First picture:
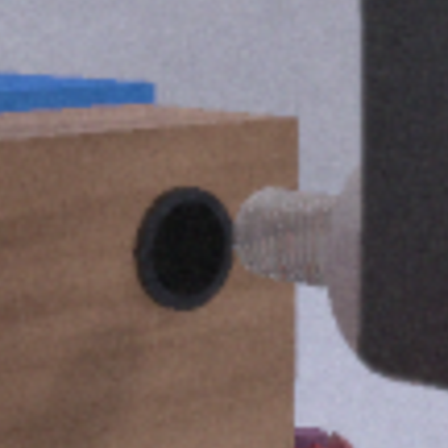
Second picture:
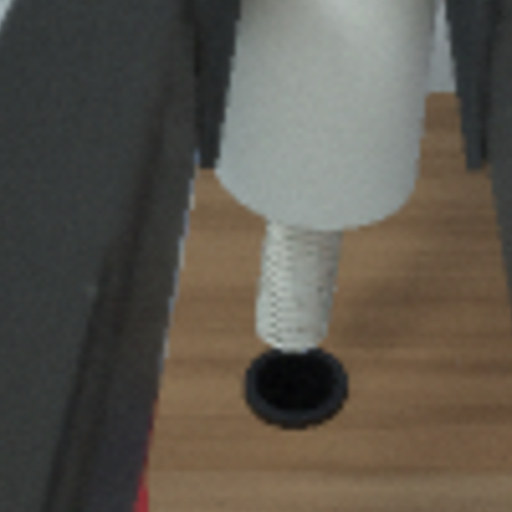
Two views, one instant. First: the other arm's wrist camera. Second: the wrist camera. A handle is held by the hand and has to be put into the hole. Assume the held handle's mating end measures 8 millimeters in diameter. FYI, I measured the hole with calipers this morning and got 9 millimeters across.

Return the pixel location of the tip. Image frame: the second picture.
(291, 324)
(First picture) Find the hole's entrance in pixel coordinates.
(189, 249)
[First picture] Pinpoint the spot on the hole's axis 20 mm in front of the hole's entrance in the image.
(342, 277)
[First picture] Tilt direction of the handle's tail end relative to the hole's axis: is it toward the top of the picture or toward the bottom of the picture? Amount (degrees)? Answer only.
1° up
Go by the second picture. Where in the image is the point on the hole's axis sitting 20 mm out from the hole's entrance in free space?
(294, 232)
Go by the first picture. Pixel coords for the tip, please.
(267, 232)
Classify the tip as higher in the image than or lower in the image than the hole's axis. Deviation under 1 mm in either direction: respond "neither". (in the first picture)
Higher
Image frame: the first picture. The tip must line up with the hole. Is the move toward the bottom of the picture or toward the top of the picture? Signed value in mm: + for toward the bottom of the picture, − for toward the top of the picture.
2.7
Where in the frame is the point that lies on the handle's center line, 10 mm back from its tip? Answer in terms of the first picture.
(337, 242)
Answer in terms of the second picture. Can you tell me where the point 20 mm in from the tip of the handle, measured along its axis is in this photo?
(313, 171)
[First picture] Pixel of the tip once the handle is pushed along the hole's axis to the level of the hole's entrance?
(192, 220)
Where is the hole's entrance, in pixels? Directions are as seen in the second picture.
(295, 381)
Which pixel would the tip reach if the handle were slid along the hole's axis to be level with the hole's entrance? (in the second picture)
(292, 399)
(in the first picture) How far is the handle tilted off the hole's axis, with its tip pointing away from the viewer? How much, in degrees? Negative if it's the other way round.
7
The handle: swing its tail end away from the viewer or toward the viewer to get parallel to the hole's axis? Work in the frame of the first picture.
Away
